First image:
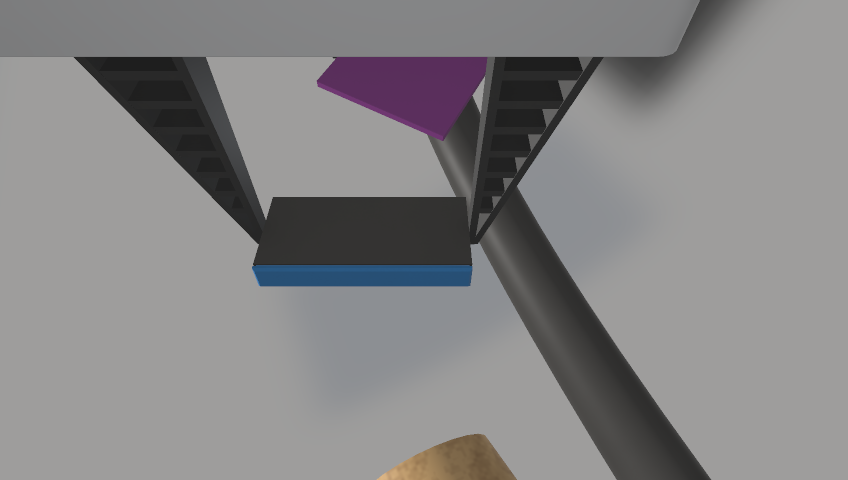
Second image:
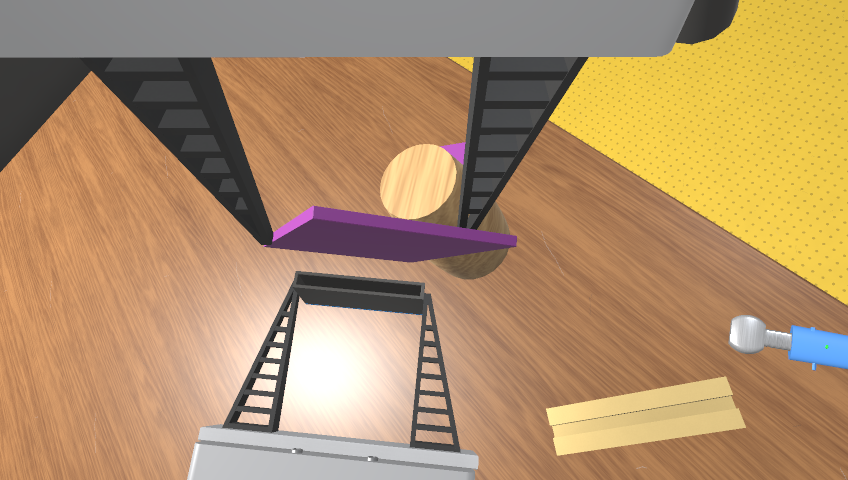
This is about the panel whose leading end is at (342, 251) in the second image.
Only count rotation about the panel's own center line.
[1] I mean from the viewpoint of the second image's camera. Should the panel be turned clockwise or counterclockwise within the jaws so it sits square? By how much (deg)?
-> 4° counterclockwise
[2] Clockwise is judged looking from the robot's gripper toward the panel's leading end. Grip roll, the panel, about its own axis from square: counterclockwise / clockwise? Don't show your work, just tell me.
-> clockwise
